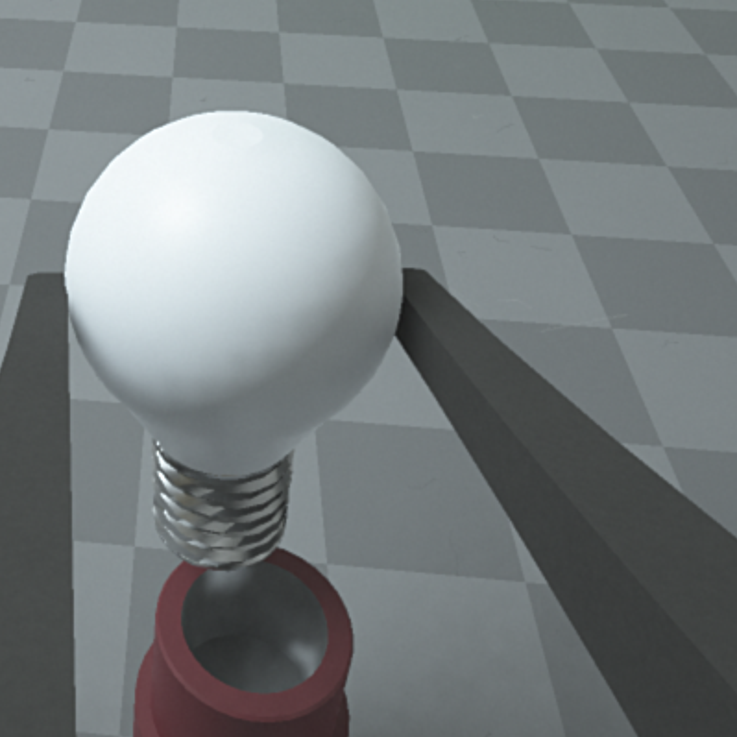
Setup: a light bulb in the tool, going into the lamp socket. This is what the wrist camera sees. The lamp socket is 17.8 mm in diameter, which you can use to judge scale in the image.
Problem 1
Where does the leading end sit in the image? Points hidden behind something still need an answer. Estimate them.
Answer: [219, 518]
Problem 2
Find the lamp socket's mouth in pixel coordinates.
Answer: [254, 622]
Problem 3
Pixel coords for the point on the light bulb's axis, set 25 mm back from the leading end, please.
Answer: [226, 368]
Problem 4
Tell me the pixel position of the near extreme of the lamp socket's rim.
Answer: [246, 691]
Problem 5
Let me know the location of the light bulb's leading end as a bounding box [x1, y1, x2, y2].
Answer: [158, 472, 281, 570]
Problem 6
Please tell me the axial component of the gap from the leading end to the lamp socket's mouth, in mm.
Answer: 8
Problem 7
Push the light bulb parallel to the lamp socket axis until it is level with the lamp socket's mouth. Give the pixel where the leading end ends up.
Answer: [214, 555]
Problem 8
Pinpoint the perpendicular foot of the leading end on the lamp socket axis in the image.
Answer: [259, 585]
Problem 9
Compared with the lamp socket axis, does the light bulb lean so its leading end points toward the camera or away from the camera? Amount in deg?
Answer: 2 degrees toward
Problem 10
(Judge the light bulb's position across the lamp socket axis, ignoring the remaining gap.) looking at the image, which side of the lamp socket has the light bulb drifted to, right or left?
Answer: left
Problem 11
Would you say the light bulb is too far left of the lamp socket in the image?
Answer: Yes
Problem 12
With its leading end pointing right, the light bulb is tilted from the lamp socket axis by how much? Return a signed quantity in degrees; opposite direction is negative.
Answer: 3
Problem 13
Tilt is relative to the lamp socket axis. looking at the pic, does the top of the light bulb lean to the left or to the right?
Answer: left
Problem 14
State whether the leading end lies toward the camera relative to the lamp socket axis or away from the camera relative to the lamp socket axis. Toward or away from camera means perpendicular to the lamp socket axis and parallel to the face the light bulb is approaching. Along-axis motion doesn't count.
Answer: Away
